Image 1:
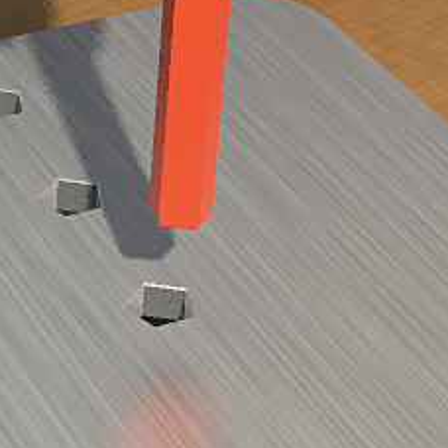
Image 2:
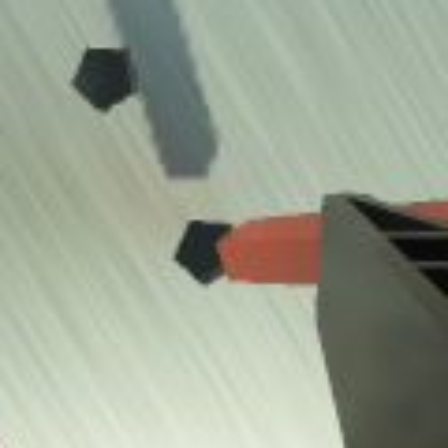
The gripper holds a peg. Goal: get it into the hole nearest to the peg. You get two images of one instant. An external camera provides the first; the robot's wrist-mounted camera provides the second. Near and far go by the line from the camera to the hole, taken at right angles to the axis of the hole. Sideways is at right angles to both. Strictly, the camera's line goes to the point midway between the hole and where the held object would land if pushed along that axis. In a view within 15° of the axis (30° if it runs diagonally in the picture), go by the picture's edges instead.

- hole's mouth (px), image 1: (160, 304)
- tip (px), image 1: (179, 217)
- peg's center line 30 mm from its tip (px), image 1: (195, 16)
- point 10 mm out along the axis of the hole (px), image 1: (164, 246)
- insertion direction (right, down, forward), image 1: [-0.03, 0.83, 0.56]
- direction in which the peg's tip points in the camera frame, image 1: [-0.05, 0.89, 0.45]
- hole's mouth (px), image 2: (208, 250)
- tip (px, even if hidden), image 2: (247, 253)
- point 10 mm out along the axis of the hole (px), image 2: (226, 258)
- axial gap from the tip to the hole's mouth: 14.3 mm
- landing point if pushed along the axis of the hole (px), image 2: (220, 242)
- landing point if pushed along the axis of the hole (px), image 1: (173, 300)

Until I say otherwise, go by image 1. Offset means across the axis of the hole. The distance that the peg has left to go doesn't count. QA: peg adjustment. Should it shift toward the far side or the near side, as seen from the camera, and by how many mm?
Near side, 1.1 mm

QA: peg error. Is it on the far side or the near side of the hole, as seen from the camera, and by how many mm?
Far side, 1.1 mm

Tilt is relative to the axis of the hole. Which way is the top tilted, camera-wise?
Away from the camera.

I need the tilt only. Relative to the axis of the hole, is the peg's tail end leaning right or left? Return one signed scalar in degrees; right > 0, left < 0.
0
